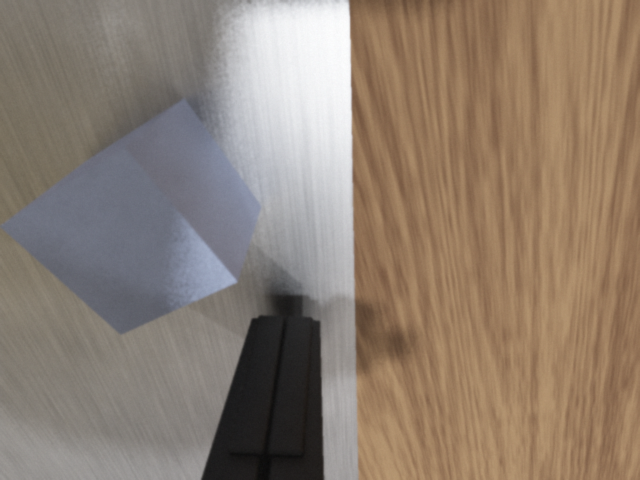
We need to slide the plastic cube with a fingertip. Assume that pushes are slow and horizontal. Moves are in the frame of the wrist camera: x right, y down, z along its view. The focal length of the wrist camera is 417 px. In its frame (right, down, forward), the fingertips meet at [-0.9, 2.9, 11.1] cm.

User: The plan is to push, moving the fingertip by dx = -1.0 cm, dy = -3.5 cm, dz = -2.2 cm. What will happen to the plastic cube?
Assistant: It slides, and turns counterclockwise by about 40° (seen from above).

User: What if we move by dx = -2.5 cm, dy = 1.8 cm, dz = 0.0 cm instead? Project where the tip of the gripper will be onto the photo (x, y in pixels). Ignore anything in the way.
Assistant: [194, 415]
